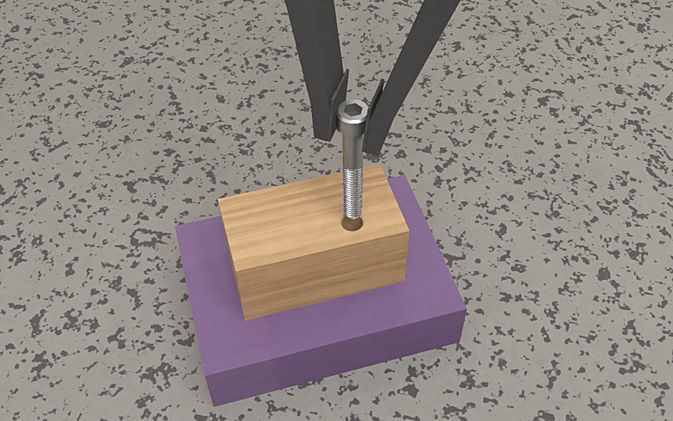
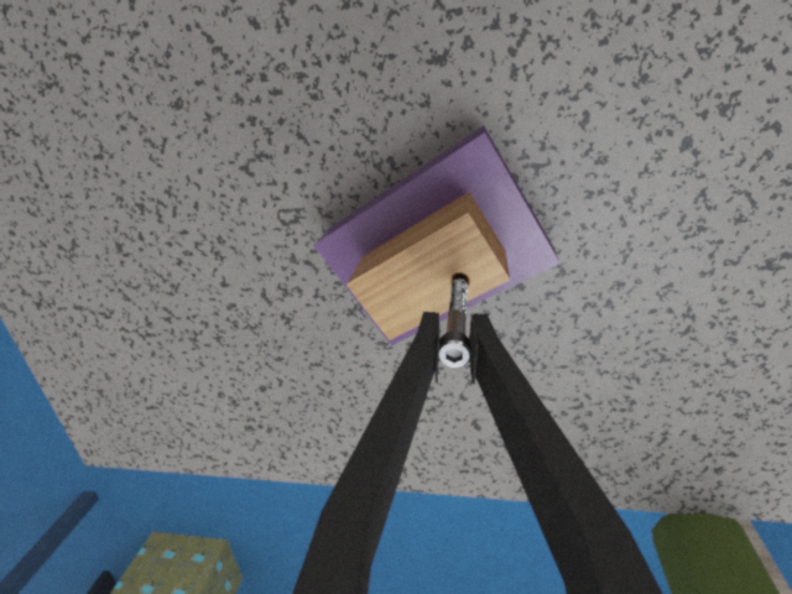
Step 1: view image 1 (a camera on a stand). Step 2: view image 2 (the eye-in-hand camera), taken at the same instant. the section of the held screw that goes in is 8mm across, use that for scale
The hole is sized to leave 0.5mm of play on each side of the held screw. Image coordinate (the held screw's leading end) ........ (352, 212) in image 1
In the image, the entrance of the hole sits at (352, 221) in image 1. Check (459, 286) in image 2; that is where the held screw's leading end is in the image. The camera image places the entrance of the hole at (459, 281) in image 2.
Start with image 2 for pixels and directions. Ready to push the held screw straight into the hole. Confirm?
Yes. It's lined up and straight, so guide it straight in.
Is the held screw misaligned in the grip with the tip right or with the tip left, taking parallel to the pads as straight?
right
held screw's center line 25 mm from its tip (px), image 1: (352, 170)
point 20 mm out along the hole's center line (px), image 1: (352, 190)
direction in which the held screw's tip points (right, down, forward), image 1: [0.01, 0.64, 0.77]
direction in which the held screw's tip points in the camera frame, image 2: [0.16, -0.46, 0.87]
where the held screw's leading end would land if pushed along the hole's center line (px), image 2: (459, 280)
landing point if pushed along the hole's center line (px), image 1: (352, 220)
